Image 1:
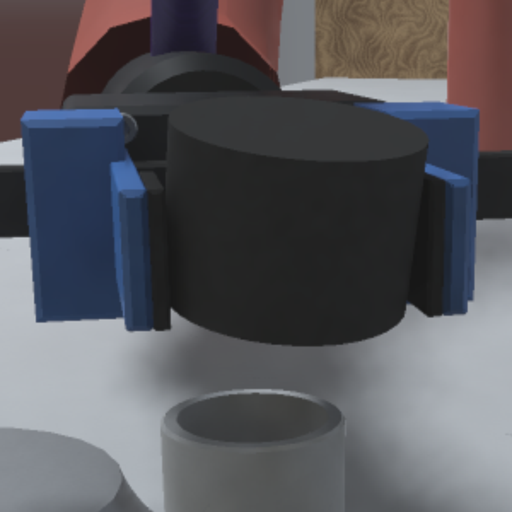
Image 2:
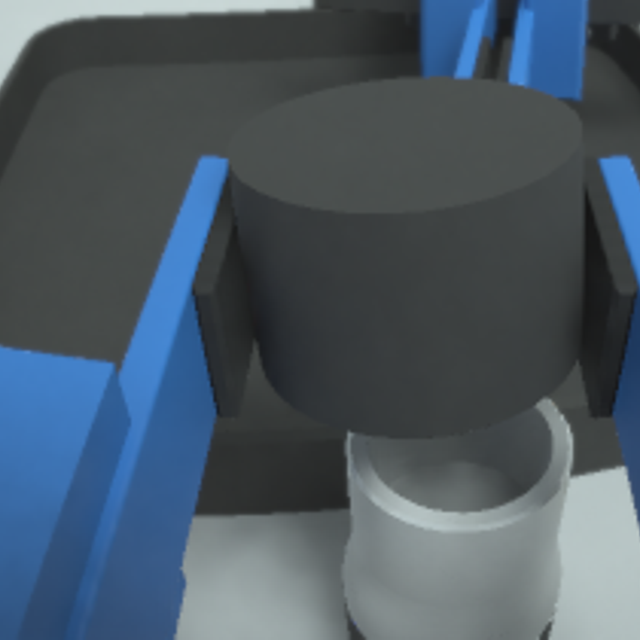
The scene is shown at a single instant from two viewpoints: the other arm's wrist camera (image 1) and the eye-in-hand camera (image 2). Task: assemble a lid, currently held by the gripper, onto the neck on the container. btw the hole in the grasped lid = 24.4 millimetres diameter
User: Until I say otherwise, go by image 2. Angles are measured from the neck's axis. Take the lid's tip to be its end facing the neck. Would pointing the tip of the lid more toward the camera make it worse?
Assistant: Yes
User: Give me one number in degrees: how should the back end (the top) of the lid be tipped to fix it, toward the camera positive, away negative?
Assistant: +8°
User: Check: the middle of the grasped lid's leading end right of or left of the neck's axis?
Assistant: left
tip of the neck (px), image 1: (252, 416)
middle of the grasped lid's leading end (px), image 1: (283, 298)
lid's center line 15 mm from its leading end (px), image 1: (294, 175)
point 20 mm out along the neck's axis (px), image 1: (249, 255)
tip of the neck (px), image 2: (460, 441)
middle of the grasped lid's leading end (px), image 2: (421, 337)
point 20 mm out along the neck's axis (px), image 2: (467, 297)
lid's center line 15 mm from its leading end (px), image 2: (408, 193)
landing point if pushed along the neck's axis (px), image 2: (420, 439)
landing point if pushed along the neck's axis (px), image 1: (285, 415)
